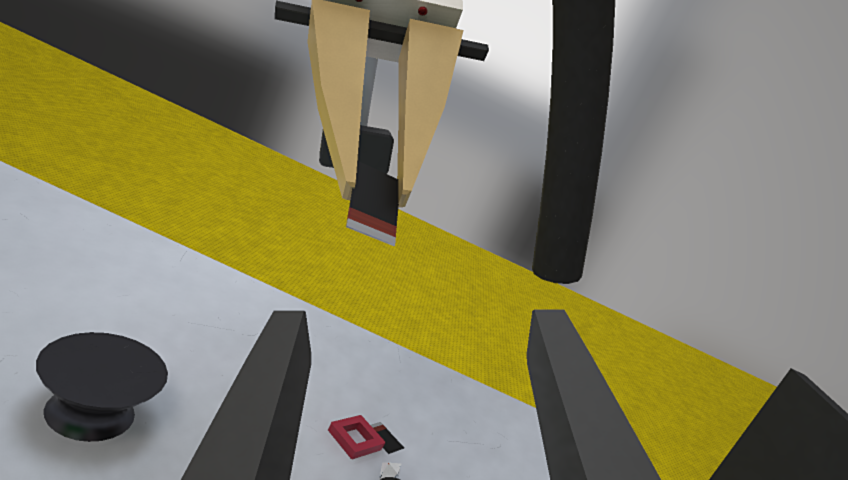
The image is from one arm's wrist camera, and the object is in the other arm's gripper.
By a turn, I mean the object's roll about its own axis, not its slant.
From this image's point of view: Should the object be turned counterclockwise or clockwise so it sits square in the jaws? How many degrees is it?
Counterclockwise, 18 deg
